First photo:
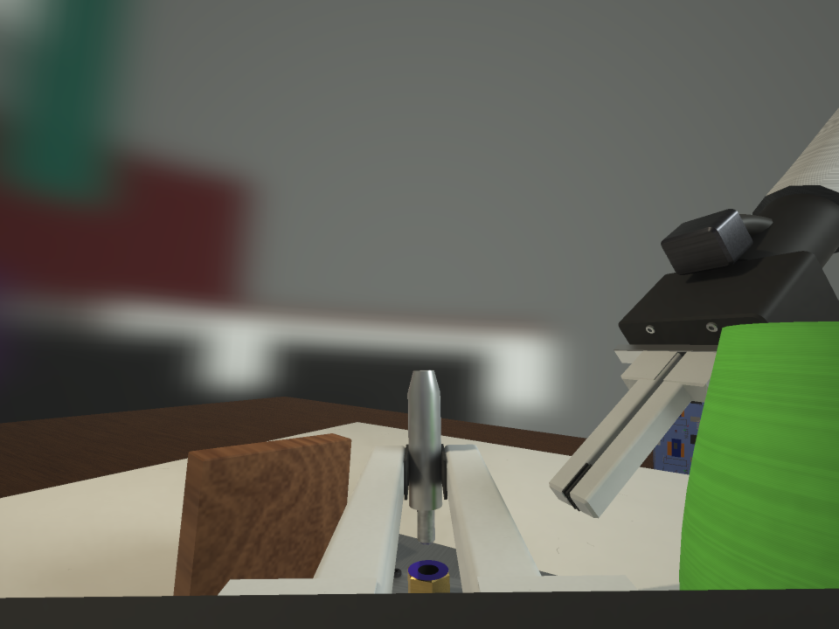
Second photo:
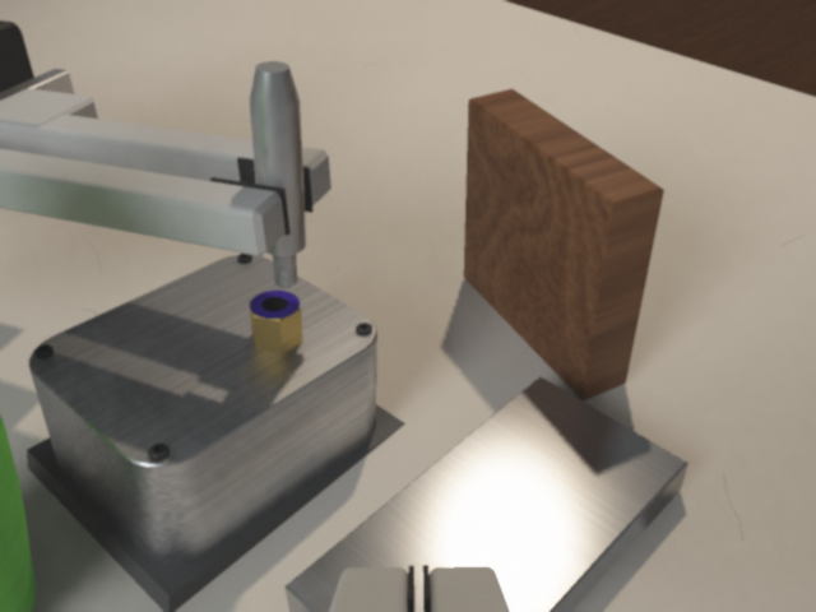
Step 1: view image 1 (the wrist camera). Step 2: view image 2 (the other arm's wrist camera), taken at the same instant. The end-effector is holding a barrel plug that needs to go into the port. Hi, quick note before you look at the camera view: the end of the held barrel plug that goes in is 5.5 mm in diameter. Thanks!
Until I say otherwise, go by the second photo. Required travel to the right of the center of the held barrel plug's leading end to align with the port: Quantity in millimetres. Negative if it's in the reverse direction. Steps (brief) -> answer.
Tip at (286, 283), port at (274, 304)
Gap along the axis ≈ 6.6 mm
Pushed straight in, it lands at (287, 306)
Its miss has a component of 12.5 px to the right
Scale that way ≈ 4.15 px/mm
Offset = 12.5 / 4.15 = 3.0 mm
Final answer: -3.0

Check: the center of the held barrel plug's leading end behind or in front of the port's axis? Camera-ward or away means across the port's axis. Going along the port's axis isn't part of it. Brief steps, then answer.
The second photo: tip at (286, 283), port at (274, 304)
The first photo: tip at (426, 542), port at (428, 569)
Let g be the gap along the axis, d the offset away from the second photo's camera, and s the offset to the right in the second photo
s ≈ 3.0 mm
In the second photo it looks 4.7 mm out along the axis: 0.82 g + 0.57 d - 0.01 s = 4.7
In the first photo it looks -0.4 mm across the axis (right is positive): -0.86 d - 0.51 s = -0.4
Solving: g = 6.7 mm, d = -1.3 mm
Final answer: In front

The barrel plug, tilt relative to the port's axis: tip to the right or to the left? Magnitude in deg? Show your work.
Tip at (286, 283)
50 mm back along its center line: (273, 79)
If it were straight, that would be at (273, 79)
The difference has a component of 0.0 px to the left
At about 4.96 px/mm, that's 0.0 / 4.96 = 0.0 mm
Its tail end leans asin(0.0 / 50) = 0° that way
Final answer: 0°

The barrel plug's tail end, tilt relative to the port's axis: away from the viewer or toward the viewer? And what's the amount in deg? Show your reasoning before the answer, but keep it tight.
If it were straight, the barrel plug would be seen about 57° from end-on
It's seen about 57° from end-on
Its tail end leans 57 - 57 = 0°
Final answer: 0°
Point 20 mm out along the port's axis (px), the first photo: (427, 500)
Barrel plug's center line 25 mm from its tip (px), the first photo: (425, 458)
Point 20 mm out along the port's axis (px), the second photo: (269, 233)
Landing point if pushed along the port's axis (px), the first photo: (426, 564)
